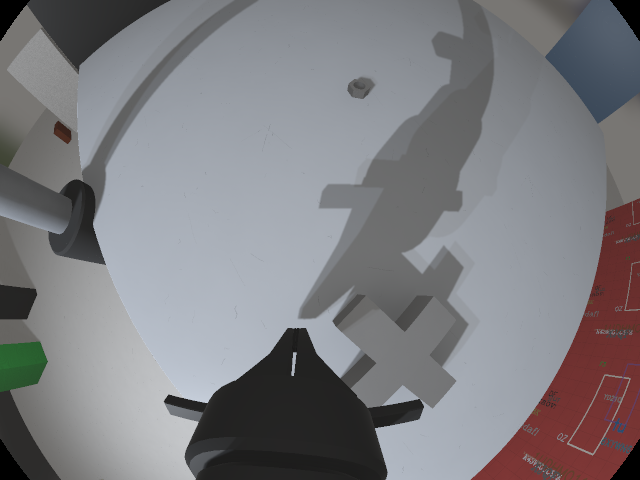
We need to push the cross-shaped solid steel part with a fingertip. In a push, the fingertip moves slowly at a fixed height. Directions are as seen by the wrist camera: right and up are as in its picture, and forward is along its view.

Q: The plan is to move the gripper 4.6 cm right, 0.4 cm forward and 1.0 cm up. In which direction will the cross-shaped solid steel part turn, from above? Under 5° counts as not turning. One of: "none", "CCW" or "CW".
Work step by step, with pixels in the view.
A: The push goes from (297, 330) to (362, 314).
In the view, it goes mostly right.
The center of mass is at (397, 354).
The push's line passes above the center of mass.
Pushing right, above the center of mass, turns it clockwise.
Answer: CW

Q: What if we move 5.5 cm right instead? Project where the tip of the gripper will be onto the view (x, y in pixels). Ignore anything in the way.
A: (375, 329)
